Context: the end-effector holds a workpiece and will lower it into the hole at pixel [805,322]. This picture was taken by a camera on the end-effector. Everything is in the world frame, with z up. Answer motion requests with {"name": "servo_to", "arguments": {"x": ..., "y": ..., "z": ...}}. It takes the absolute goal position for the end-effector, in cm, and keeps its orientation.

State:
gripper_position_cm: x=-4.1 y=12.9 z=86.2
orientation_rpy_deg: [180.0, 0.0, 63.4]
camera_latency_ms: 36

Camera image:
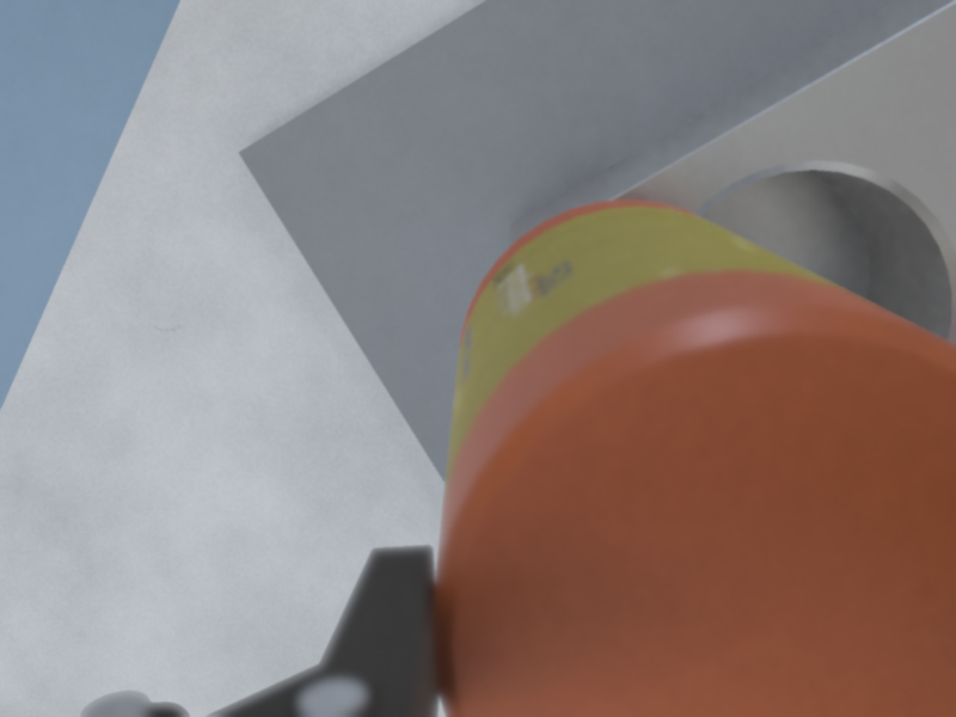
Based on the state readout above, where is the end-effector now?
x=-4.1 y=12.9 z=86.2

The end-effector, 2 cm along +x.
{"name": "servo_to", "arguments": {"x": -2.1, "y": 12.9, "z": 86.2}}
